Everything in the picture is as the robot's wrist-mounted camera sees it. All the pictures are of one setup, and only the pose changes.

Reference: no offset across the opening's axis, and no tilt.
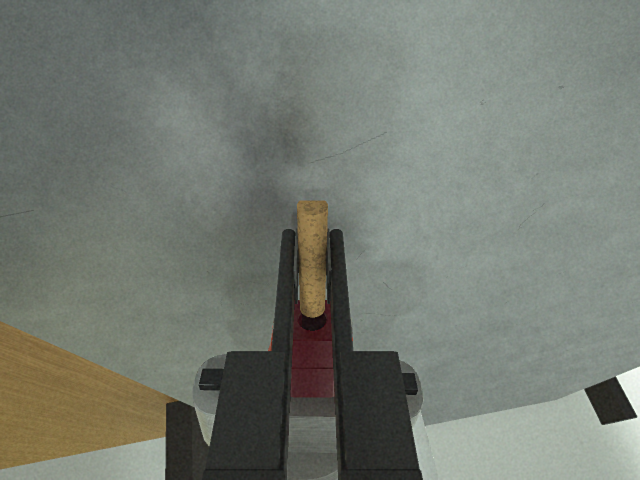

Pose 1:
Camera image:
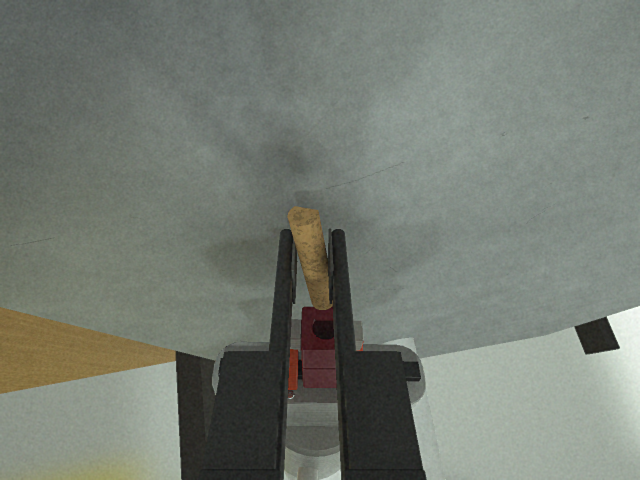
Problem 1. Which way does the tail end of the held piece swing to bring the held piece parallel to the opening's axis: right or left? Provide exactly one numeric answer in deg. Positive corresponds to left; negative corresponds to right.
-9
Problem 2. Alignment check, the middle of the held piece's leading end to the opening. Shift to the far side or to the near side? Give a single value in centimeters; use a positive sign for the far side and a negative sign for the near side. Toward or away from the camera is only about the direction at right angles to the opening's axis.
-0.35

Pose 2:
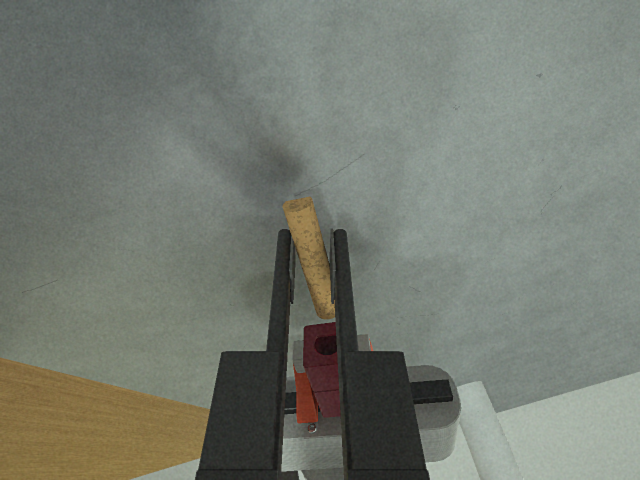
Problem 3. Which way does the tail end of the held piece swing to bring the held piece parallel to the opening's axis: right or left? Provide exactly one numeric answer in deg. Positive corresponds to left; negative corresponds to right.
-1
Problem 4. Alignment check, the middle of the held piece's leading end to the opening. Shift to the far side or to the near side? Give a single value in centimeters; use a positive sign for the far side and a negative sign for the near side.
-0.21

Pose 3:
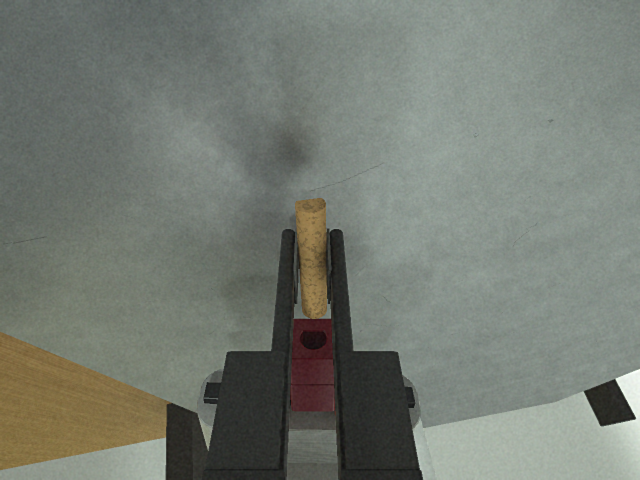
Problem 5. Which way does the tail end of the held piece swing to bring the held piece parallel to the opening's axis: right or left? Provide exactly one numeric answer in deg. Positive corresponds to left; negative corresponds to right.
-2
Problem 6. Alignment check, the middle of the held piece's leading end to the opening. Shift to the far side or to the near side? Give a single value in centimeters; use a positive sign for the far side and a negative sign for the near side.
0.02

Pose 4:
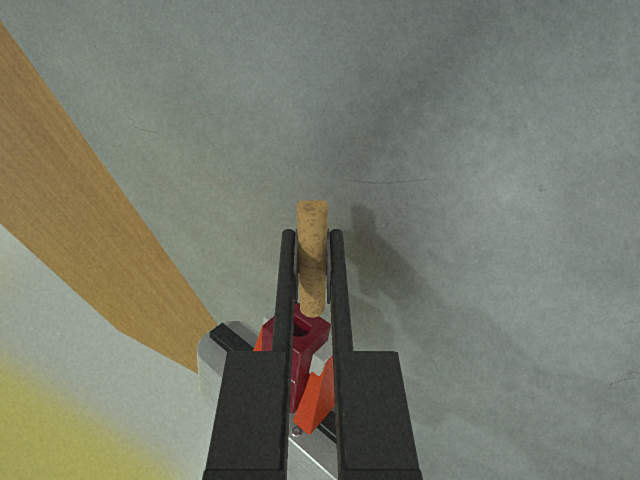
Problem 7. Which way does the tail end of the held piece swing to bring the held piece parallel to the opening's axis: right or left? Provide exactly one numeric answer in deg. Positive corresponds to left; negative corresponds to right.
-6
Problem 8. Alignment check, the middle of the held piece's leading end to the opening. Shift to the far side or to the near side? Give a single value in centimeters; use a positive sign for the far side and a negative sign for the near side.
-0.08

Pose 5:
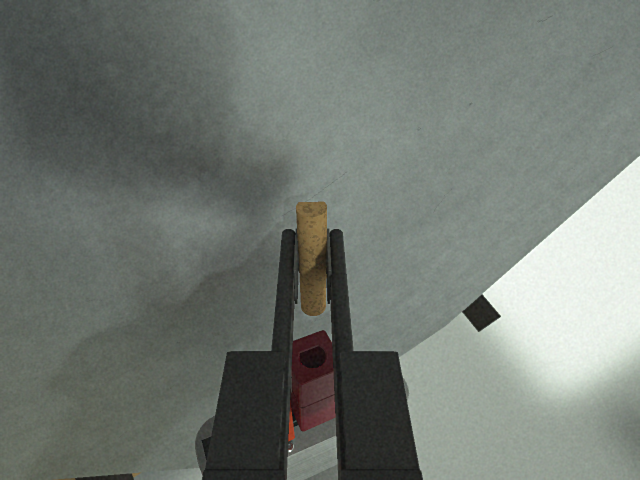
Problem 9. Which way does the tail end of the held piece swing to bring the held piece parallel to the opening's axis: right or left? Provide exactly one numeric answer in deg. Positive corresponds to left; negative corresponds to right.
0
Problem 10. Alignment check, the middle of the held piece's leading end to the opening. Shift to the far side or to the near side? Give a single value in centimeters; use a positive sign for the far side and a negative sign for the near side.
-0.84

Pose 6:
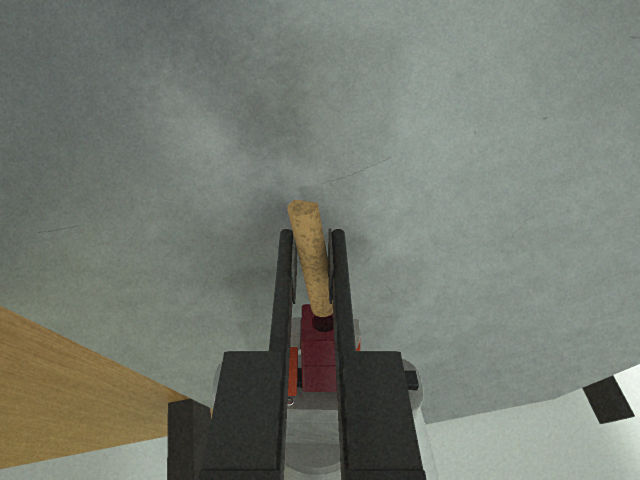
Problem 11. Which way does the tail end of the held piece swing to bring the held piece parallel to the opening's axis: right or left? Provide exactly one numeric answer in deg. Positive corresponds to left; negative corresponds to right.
-9
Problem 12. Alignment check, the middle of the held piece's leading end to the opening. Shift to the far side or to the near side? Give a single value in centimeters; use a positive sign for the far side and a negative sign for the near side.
1.26

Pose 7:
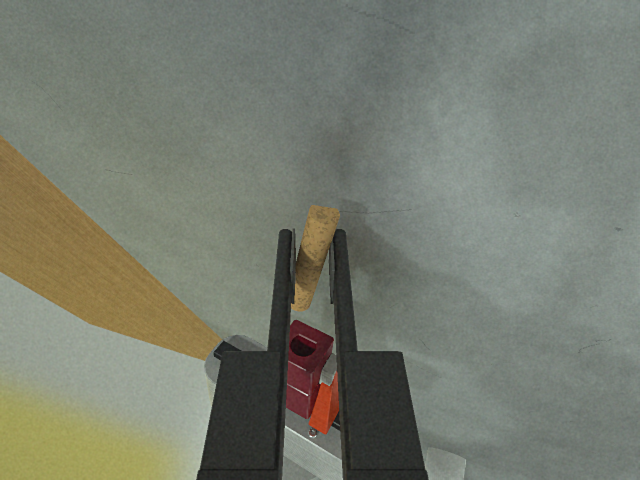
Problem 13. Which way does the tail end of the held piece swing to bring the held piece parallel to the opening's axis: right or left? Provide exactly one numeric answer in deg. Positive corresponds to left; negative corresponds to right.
8
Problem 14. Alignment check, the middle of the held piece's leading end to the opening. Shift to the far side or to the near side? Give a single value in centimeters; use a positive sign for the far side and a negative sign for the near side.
-0.31
